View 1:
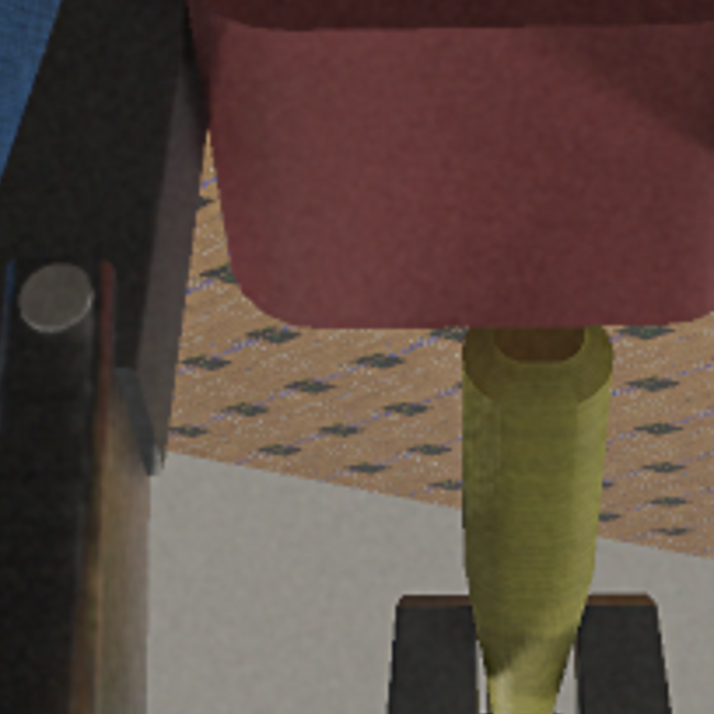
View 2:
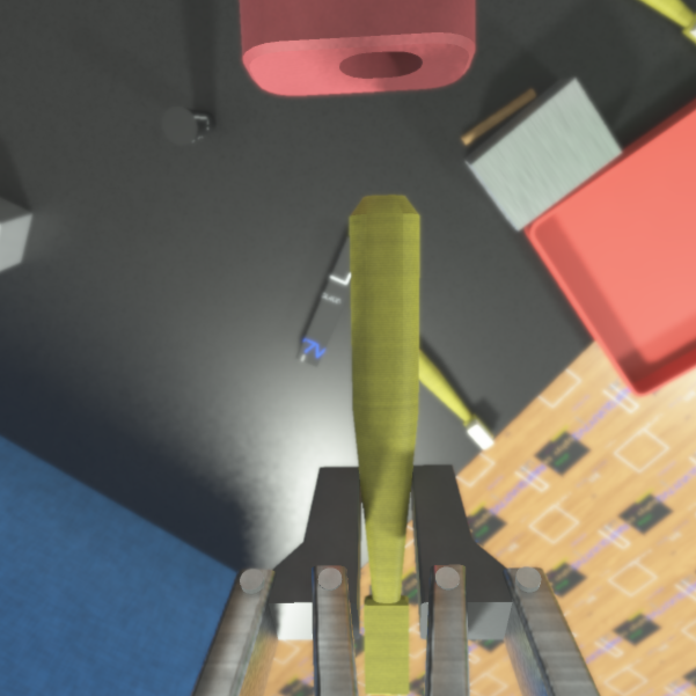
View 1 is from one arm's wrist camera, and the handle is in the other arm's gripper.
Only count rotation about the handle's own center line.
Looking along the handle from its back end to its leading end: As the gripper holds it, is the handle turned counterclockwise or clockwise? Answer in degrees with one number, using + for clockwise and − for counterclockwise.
0
